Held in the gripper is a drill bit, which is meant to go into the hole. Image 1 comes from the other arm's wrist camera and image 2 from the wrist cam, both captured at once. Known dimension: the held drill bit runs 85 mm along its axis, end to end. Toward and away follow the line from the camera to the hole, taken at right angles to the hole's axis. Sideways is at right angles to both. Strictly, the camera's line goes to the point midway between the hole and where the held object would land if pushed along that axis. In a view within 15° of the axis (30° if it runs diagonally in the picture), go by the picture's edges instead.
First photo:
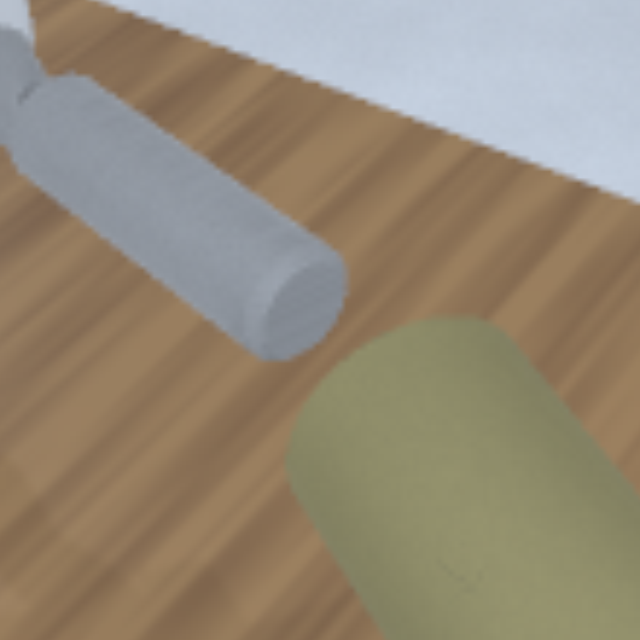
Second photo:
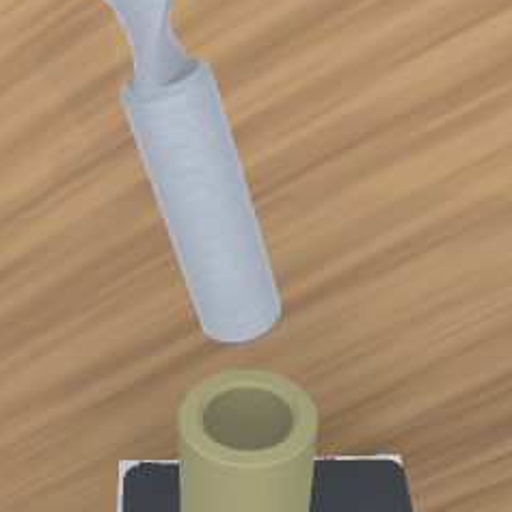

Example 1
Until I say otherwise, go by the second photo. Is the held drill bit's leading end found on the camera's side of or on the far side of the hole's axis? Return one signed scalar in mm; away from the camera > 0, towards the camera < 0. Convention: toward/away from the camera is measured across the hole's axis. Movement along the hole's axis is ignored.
1
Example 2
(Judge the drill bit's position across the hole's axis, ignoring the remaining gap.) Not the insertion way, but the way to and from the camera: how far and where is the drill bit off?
1 mm too far from the camera
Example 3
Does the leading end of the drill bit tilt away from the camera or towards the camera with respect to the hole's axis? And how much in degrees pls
Towards, 1°
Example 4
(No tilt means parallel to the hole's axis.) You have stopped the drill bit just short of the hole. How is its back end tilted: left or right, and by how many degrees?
Left, 15°
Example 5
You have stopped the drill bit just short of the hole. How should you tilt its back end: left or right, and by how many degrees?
Right, 15°
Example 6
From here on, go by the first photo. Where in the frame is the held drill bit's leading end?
(304, 310)
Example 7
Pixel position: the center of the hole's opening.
(405, 420)
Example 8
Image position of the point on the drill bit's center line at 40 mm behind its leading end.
(40, 114)
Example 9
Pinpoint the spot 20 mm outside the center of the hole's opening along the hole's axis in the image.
(299, 273)
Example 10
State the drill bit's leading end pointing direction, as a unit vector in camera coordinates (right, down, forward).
[0.64, 0.48, -0.60]
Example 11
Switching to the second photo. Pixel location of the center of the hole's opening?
(248, 414)
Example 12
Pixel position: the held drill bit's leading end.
(243, 321)
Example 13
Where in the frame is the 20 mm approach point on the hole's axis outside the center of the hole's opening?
(251, 307)
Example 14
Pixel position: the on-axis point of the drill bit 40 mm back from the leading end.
(157, 58)
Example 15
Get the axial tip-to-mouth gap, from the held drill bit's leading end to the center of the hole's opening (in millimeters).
17 mm
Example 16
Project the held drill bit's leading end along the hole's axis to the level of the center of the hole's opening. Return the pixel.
(241, 408)
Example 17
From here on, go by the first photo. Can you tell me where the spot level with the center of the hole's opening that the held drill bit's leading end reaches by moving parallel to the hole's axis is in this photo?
(393, 435)
